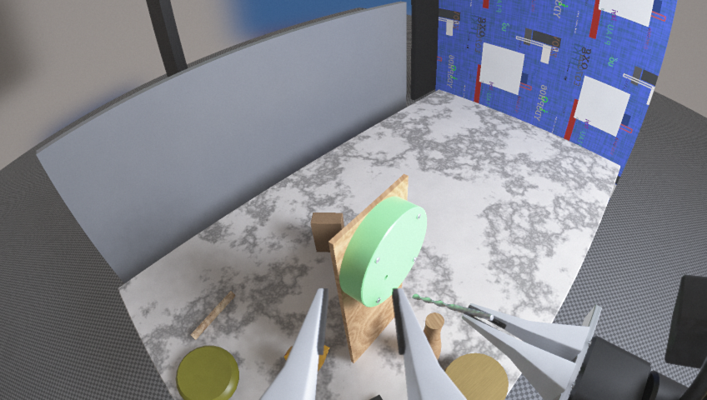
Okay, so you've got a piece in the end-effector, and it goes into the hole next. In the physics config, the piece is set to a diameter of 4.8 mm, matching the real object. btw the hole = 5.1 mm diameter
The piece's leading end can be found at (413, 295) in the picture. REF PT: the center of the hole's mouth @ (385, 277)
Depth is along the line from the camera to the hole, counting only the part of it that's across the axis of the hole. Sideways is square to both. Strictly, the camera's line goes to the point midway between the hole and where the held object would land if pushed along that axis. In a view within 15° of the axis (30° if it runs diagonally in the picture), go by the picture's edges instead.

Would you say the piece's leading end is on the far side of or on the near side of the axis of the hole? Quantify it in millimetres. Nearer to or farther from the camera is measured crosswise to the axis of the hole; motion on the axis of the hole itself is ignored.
Unclear from this view: probably between 10.0 mm to the near side and 1.0 mm to the far side. A closer look or another angle would help.

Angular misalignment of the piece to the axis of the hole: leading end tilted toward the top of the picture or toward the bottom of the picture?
down

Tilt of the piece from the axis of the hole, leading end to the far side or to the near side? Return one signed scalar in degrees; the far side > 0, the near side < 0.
23.0

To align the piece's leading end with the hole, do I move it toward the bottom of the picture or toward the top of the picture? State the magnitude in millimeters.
1.4 mm up

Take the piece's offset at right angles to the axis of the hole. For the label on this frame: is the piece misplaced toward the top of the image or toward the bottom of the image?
Bottom
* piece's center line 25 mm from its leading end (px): (438, 303)
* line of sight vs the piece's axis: 53.3°
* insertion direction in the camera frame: [-0.77, -0.39, 0.50]
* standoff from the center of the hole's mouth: 29.3 mm
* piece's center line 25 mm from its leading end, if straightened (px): (439, 311)
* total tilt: 25.4°
